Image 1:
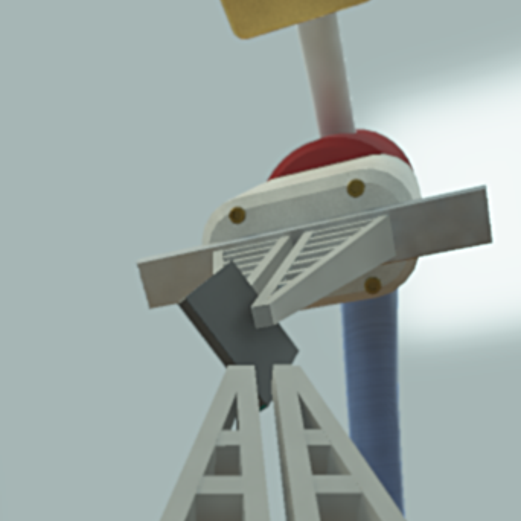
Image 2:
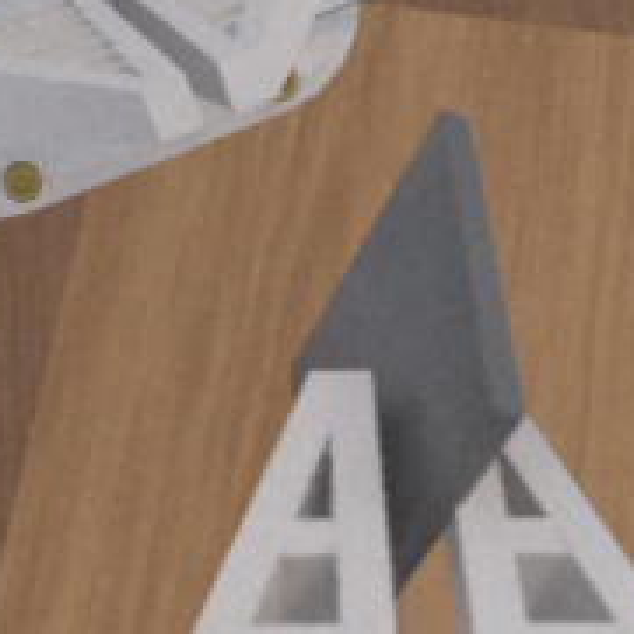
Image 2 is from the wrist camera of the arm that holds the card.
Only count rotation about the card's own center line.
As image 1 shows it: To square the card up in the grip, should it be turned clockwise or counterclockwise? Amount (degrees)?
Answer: Clockwise, 24°
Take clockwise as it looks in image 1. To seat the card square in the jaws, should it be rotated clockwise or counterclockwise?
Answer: Clockwise
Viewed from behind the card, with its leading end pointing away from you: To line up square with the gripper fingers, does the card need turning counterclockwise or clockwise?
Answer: Counterclockwise
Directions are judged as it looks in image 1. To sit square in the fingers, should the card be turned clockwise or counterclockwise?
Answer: Clockwise
